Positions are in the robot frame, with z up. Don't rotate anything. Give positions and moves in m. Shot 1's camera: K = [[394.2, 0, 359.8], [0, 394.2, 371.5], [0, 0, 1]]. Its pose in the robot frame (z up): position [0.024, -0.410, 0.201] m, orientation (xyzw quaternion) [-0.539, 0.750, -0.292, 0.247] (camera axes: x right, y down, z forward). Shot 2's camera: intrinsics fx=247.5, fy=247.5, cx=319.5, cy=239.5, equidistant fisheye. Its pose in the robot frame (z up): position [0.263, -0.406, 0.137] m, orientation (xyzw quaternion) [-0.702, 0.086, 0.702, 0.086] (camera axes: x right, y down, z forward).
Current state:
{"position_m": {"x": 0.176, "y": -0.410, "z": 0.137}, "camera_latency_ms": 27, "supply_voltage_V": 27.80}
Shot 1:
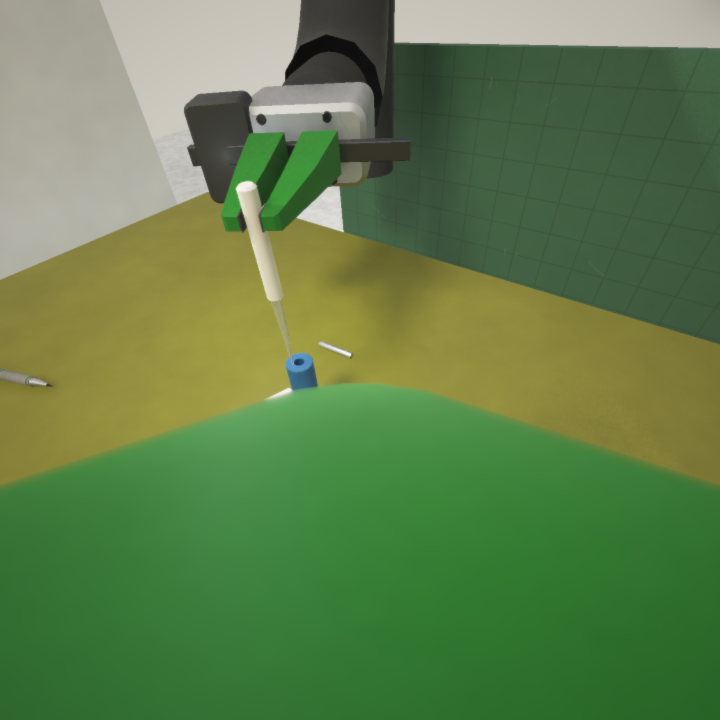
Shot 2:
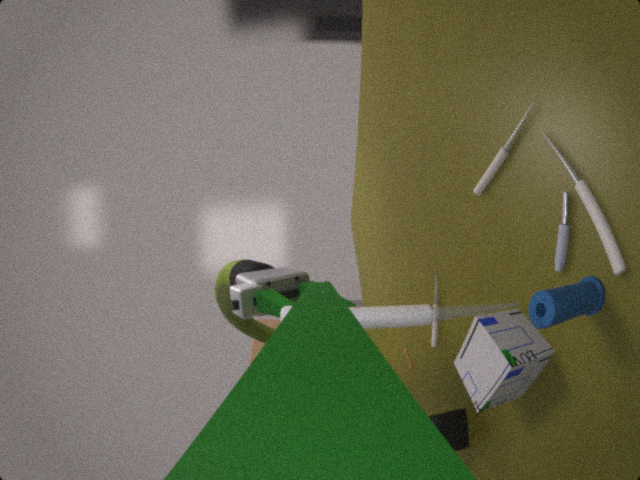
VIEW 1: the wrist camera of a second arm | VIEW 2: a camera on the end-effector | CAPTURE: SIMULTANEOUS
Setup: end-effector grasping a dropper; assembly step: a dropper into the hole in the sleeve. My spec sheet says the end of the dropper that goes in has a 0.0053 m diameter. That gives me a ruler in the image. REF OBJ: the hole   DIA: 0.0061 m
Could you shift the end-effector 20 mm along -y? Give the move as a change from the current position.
{"x": 0.000, "y": -0.020, "z": 0.000}
